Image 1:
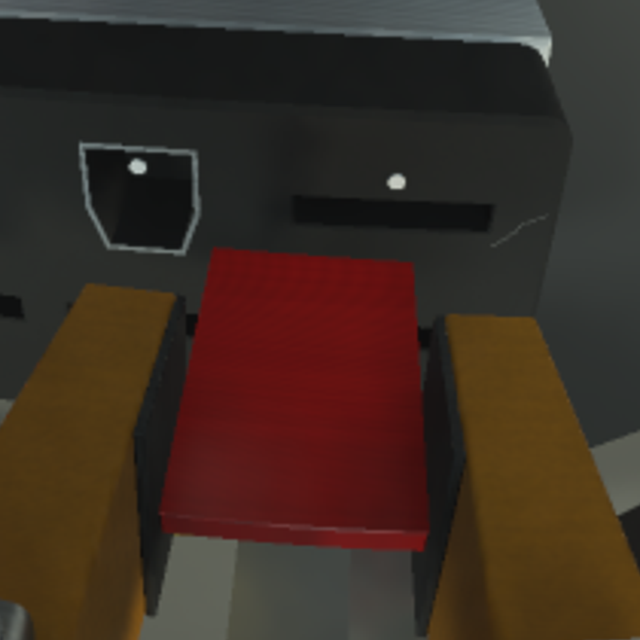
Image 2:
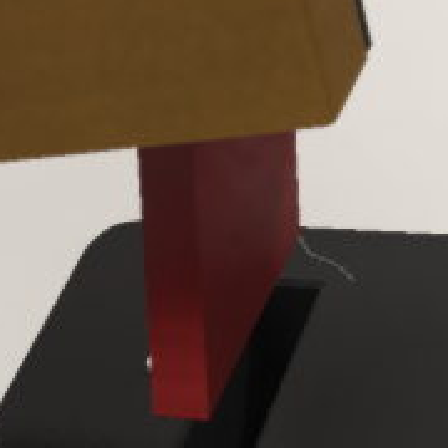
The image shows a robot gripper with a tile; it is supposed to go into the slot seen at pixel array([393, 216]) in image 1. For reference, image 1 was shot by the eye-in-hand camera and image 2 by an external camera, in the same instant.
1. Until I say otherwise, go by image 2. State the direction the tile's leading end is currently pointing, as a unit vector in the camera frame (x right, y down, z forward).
[0.05, 0.95, 0.31]
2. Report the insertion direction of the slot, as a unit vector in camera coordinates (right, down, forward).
[0.05, 0.95, 0.31]
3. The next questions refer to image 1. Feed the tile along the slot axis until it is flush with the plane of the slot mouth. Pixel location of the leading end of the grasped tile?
(315, 221)
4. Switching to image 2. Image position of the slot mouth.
(247, 372)
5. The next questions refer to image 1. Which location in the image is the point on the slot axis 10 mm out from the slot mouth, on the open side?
(395, 268)
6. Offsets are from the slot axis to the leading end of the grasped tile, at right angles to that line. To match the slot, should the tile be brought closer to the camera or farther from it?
Closer
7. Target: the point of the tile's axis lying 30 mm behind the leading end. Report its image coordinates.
(297, 471)
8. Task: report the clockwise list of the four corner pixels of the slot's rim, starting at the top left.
(294, 197), (492, 205), (488, 233), (293, 224)
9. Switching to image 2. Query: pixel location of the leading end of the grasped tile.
(230, 322)
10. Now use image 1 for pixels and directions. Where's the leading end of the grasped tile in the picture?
(312, 264)
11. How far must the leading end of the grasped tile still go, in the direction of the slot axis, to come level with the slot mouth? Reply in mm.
8.3 mm
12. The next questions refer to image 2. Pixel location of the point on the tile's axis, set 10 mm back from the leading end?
(222, 164)
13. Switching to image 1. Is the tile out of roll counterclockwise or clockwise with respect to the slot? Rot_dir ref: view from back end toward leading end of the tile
clockwise
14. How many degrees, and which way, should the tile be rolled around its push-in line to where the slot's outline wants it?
2° counterclockwise.
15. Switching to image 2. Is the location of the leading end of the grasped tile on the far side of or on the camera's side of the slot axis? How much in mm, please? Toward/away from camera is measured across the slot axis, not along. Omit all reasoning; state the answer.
camera's side, 9.5 mm
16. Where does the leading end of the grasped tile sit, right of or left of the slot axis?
left
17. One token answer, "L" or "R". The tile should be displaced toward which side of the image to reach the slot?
R
